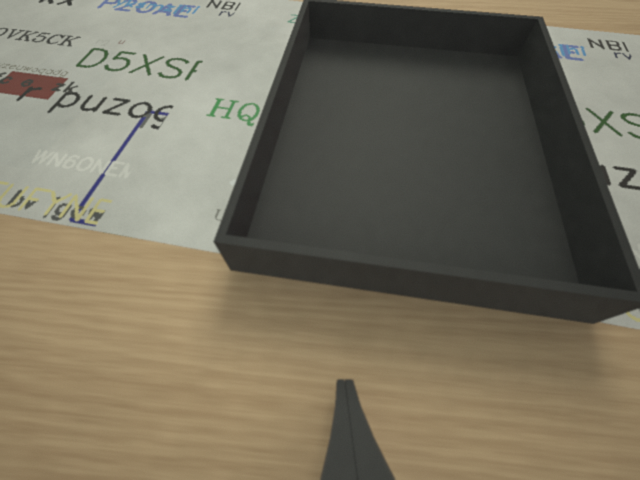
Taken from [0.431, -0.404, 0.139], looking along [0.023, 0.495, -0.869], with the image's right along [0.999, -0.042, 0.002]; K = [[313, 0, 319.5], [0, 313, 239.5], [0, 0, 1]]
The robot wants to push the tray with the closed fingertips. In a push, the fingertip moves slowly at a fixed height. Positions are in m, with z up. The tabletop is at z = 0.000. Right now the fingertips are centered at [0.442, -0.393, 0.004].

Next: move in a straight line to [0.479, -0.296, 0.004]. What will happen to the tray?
It slides along with almost no turn.
